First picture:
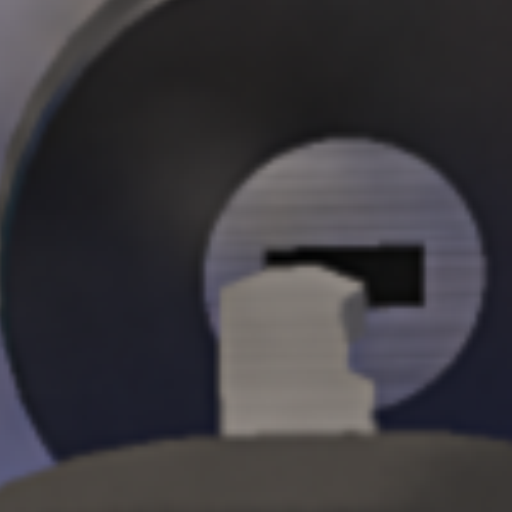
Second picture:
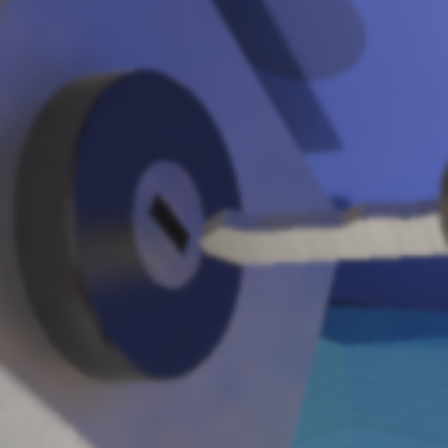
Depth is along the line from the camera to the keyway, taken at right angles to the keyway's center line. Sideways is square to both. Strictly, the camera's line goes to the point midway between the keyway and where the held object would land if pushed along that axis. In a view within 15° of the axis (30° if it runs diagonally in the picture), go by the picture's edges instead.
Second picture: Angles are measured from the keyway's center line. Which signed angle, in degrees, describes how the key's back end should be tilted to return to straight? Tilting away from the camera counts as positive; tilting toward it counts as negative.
-6°

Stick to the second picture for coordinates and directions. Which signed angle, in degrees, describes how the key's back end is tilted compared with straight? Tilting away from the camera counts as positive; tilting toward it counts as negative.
+6°

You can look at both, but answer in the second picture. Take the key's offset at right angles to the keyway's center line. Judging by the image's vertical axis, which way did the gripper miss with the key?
Down

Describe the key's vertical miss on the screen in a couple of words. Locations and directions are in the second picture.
Too far down

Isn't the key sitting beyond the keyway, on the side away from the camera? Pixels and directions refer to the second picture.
Yes
